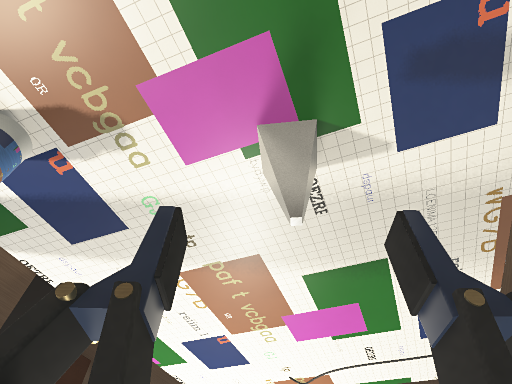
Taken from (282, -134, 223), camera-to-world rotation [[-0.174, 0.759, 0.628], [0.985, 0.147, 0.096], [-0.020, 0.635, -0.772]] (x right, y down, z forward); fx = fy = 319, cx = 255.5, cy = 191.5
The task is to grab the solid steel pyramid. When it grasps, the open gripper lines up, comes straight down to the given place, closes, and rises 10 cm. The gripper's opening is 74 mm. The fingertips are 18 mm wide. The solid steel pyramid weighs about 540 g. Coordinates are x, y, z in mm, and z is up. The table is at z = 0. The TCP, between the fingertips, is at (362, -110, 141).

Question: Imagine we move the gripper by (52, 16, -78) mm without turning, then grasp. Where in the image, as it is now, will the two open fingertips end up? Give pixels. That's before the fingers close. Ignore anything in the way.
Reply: (229, 197) and (342, 199)

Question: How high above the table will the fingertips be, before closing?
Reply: 63 mm

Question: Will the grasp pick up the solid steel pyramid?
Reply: Yes
